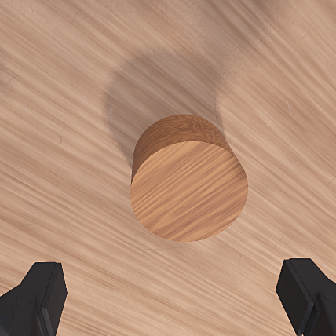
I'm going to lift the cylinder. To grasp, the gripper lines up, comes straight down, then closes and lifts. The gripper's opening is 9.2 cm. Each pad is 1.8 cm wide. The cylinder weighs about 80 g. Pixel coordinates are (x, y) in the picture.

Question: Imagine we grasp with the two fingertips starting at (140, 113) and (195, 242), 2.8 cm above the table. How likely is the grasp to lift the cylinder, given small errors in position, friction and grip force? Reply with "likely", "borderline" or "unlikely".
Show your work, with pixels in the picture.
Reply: Way in: clear.
The fingers overlap it by 1.6 cm from their tips.
Width at the pads: 6.1 cm
Once gripped, the pads press on it head-on.
Weight: about 80 g
Center of mass: (184, 176), 0.8 cm horizontally from the middle of where it's gripped
The pads can hold that.
Answer: likely
